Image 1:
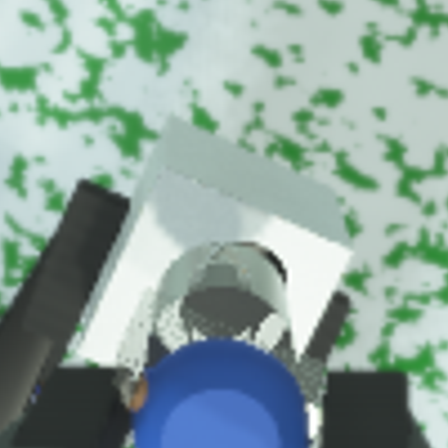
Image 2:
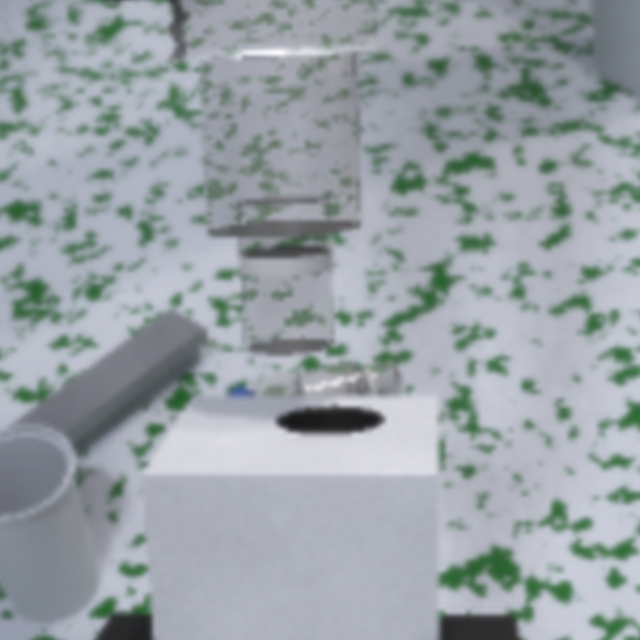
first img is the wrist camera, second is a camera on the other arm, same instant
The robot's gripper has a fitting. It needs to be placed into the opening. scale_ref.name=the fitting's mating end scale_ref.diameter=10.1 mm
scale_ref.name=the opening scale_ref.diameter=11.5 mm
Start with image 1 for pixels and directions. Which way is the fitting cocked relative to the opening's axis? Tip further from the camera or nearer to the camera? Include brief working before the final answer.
Tip at [221, 277]
50 mm back along its center line: [220, 418]
If it were straight, that would be at [226, 430]
The difference has a component of 12.2 px nearer to the camera
At about 9.05 px/mm, that's 12.2 / 9.05 = 1.3 mm
Its tail end leans asin(1.3 / 50) = 1° that way, so its tip points further from the camera
Answer: Further
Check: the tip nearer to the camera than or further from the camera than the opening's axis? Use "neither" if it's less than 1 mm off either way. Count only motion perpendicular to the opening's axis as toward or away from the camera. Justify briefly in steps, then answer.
Image 1: tip at [221, 277], opening at [244, 283]
Image 2: tip at [289, 346], opening at [330, 419]
Let g be the gap along the axis, d the offset away from image 1's camera, and s the offset to the right in image 1
s ≈ -3.1 mm
In image 1 it looks -1.0 mm out along the axis: 0.31 g + 0.95 d + 0.02 s = -1.0
In image 2 it looks 8.2 mm out along the axis: 0.96 g - 0.24 d + 0.1 s = 8.2
Solving: g = 8.0 mm, d = -3.6 mm
Answer: Nearer
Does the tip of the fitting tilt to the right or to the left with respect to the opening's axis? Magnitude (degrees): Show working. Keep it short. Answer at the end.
Tip at [221, 277]
50 mm back along its center line: [220, 418]
If it were straight, that would be at [226, 430]
The difference has a component of 5.5 px to the left
At about 9.85 px/mm, that's 5.5 / 9.85 = 0.6 mm
Its tail end leans asin(0.6 / 50) = 1° that way, so its tip points to the right
Answer: 1° right
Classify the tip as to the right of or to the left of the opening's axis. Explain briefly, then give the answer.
Tip at [221, 277], opening at [244, 283]
Gap along the axis ≈ 7.9 mm
Pushed straight in, it lands at [220, 259]
Its miss has a component of 22.2 px to the left
Scale that way ≈ 7.22 px/mm
Offset = 22.2 / 7.22 = 3.1 mm
Answer: Left
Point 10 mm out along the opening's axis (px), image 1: [246, 307]
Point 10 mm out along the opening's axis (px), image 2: [328, 330]
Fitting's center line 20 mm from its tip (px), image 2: [282, 164]
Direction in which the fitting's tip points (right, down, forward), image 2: [0.02, 0.95, 0.30]
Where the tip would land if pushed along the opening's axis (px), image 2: [292, 415]
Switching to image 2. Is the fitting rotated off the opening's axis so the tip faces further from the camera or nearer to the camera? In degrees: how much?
1° nearer
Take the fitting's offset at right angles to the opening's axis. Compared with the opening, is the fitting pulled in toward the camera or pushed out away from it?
Pushed out
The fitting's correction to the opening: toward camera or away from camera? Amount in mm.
Toward camera, 2.1 mm.
